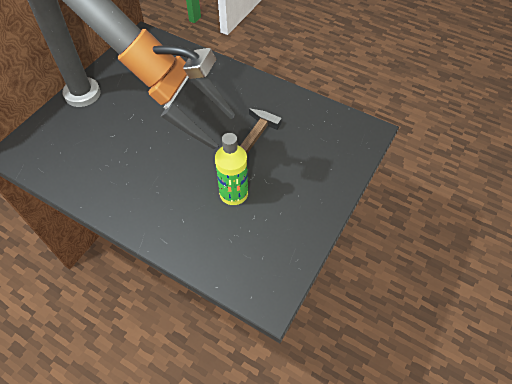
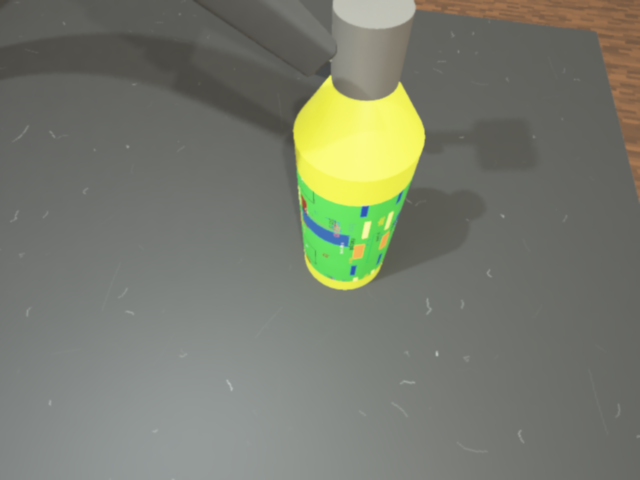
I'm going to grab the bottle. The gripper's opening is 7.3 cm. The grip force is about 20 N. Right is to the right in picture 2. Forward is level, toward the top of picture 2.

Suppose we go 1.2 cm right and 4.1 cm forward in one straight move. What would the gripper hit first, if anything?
The bottle
